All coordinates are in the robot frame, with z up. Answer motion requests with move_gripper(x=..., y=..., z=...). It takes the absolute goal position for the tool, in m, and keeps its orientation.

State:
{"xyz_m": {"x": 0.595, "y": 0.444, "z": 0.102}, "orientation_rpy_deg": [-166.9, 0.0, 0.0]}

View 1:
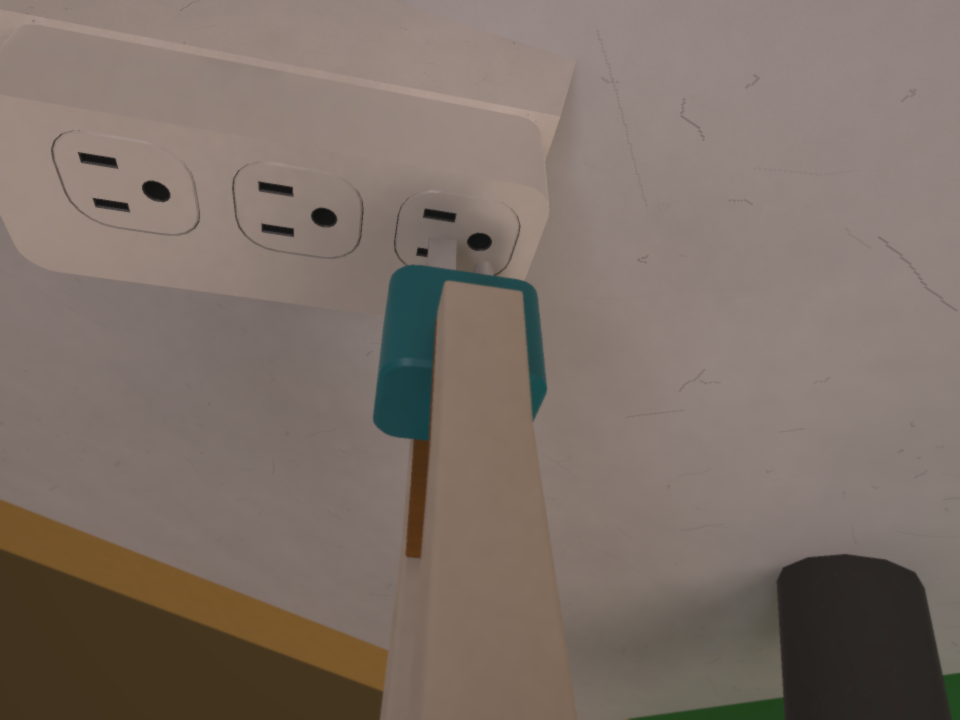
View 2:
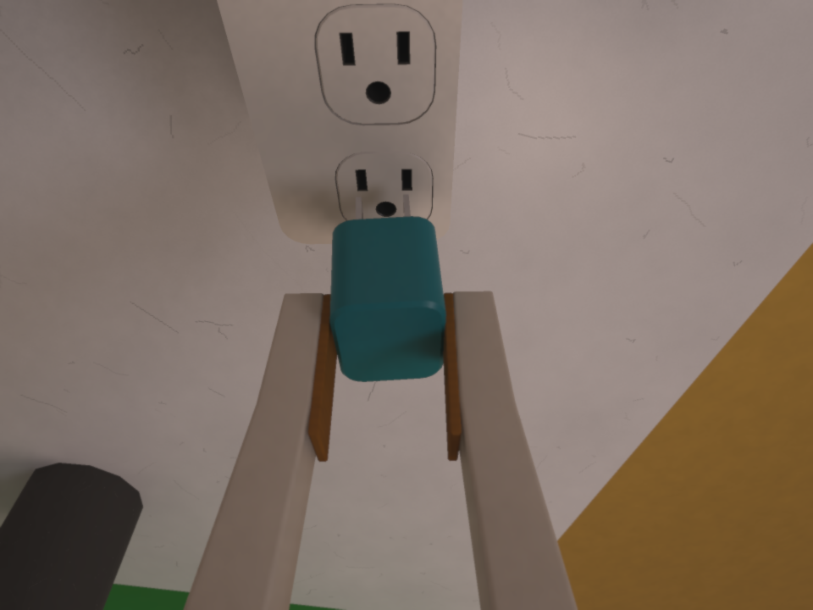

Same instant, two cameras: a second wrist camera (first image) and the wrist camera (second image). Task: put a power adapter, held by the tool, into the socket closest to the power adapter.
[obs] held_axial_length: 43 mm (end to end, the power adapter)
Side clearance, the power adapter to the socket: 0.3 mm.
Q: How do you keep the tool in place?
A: move_gripper(x=0.595, y=0.444, z=0.102)
